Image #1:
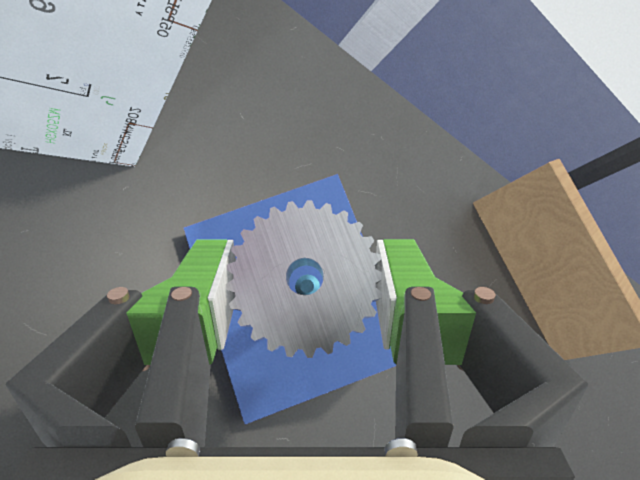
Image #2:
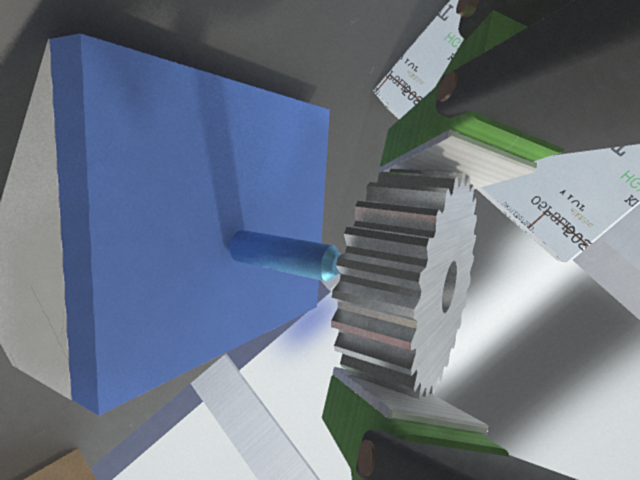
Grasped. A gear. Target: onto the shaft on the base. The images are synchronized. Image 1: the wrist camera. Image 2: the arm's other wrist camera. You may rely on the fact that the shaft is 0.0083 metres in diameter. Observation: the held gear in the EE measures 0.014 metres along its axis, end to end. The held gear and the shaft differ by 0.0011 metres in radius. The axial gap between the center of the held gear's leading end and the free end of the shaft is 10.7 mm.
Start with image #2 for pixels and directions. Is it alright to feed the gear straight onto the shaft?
Yes. It's lined up and straight, so guide it straight on.
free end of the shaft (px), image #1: (307, 286)
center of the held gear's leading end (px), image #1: (306, 282)
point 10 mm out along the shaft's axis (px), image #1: (306, 282)
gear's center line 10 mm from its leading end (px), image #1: (305, 278)
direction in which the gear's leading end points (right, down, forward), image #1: [-0.01, 0.20, 0.98]
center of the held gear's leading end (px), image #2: (382, 273)
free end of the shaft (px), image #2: (337, 264)
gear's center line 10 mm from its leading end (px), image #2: (429, 282)
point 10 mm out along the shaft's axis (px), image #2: (379, 272)
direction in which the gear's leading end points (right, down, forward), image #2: [-0.85, -0.16, 0.50]
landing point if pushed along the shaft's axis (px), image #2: (337, 264)
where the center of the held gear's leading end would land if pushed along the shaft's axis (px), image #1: (307, 286)
